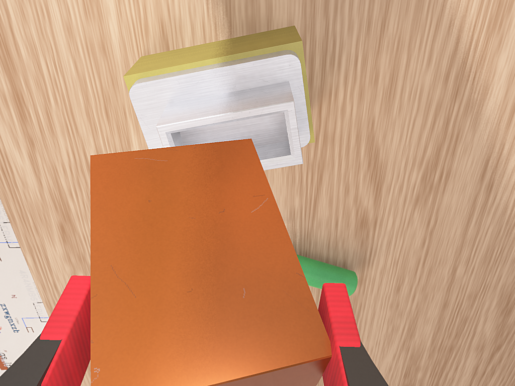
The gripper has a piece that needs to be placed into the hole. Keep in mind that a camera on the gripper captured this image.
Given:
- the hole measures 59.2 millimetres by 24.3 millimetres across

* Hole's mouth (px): [231, 146]
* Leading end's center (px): [176, 168]
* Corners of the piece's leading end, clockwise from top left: [90, 154], [251, 137], [246, 180], [102, 198]
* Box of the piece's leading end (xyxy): [90, 137, 251, 198]
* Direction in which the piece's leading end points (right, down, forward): [-0.26, -0.73, 0.63]
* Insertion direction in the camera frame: [-0.01, -0.53, 0.85]
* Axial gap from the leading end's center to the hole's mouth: 53.6 mm
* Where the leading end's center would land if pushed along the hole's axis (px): [192, 117]
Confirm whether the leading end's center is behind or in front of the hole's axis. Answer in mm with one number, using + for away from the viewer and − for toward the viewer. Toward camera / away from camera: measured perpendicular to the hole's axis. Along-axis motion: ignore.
-11.2
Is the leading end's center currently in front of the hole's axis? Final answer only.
Yes
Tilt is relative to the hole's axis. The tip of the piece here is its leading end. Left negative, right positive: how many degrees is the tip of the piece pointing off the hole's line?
-17.7°
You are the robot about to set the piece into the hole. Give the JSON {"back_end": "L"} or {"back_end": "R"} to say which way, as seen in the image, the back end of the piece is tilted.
{"back_end": "R"}
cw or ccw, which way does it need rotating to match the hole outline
ccw
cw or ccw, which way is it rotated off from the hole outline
cw
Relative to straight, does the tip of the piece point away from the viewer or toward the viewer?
toward
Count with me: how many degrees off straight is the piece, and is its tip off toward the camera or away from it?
13.1 degrees, toward the camera.
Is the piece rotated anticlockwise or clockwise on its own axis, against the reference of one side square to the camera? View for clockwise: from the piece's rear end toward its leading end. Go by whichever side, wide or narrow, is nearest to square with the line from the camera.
Clockwise
